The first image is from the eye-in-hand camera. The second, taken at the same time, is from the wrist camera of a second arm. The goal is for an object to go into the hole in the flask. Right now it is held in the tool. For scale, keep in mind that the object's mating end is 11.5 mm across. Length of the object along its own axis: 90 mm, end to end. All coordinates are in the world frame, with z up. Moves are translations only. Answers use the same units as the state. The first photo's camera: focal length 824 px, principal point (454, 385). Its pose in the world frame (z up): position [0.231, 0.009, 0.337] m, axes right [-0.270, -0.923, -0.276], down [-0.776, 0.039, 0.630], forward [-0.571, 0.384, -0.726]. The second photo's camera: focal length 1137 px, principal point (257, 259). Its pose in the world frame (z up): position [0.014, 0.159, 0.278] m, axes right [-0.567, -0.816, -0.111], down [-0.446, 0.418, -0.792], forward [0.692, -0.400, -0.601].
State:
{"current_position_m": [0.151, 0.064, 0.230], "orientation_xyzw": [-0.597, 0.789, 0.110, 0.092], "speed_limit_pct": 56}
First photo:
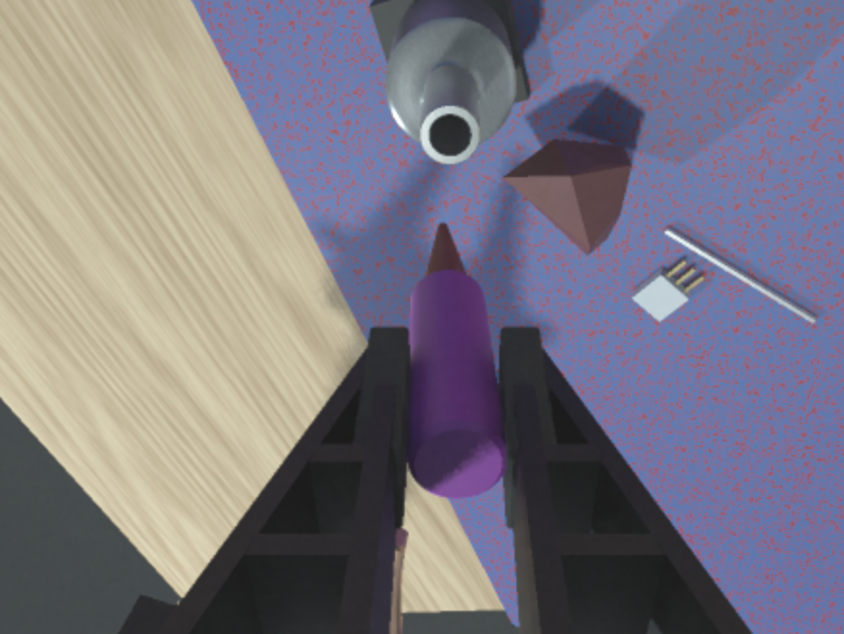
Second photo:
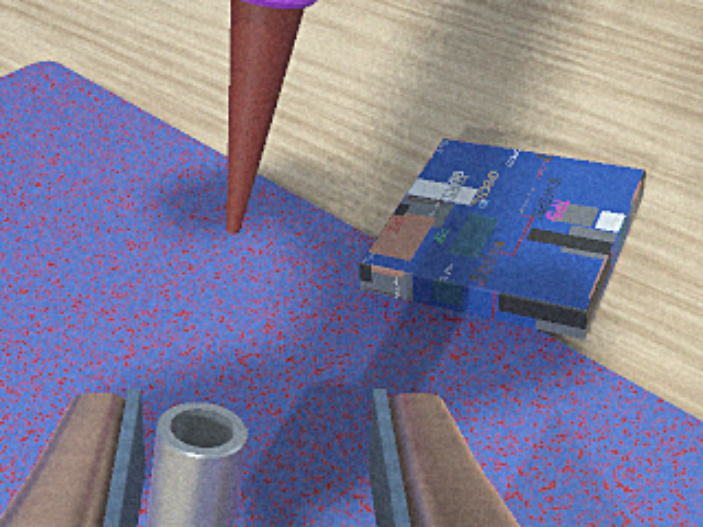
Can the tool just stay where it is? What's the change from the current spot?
[0.000, 0.000, 0.000]
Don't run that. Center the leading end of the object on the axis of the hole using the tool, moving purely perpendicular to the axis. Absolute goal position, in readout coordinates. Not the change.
[0.157, 0.061, 0.229]
